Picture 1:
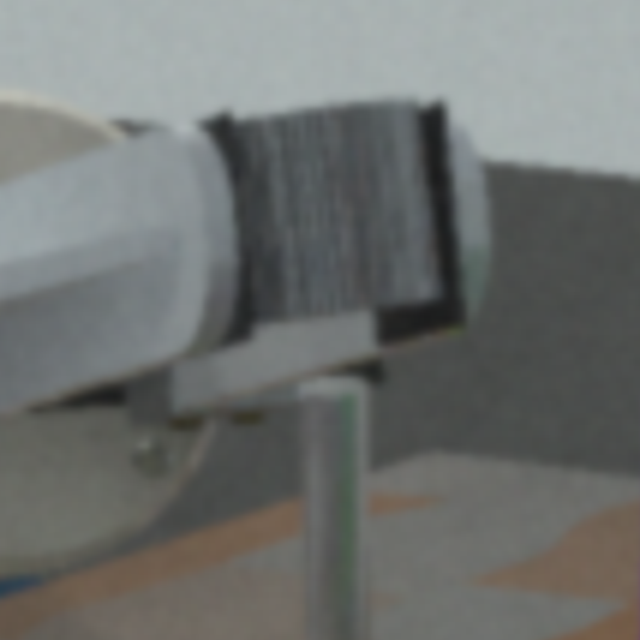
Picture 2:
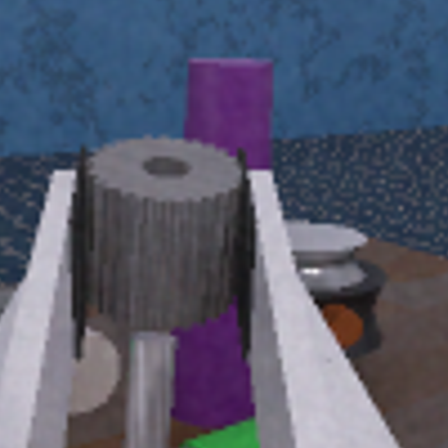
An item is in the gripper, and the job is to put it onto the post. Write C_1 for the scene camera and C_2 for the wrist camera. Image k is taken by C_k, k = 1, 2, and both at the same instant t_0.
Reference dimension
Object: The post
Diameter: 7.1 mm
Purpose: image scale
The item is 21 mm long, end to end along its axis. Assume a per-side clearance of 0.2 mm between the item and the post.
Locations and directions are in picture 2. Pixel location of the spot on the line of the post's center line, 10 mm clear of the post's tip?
(158, 276)
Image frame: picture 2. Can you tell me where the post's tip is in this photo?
(153, 337)
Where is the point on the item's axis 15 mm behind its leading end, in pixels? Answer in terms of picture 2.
(163, 204)
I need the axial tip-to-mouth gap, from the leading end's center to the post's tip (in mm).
8.0
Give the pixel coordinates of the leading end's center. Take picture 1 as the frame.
(332, 314)
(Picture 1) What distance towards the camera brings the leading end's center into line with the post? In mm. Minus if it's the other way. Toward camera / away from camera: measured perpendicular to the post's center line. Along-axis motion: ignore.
0.1
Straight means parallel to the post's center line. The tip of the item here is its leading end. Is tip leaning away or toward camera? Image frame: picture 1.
toward
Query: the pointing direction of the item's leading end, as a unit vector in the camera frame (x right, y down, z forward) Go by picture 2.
[-0.07, 0.97, 0.25]
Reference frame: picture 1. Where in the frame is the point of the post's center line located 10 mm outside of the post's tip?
(332, 295)
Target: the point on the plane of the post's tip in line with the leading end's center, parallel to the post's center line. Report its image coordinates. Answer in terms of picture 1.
(333, 386)
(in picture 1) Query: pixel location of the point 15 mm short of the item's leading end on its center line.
(312, 172)
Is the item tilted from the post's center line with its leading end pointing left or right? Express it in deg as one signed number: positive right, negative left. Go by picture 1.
7
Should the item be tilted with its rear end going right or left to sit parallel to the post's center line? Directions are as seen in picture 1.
right
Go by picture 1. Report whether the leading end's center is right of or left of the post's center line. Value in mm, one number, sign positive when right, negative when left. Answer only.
0.0
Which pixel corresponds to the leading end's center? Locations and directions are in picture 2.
(157, 289)
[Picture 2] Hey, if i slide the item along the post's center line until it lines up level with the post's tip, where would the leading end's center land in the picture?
(153, 338)
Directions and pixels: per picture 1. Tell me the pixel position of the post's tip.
(333, 386)
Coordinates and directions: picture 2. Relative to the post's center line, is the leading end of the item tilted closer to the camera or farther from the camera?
farther
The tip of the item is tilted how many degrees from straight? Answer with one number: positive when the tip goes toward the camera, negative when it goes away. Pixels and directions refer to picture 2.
-19°
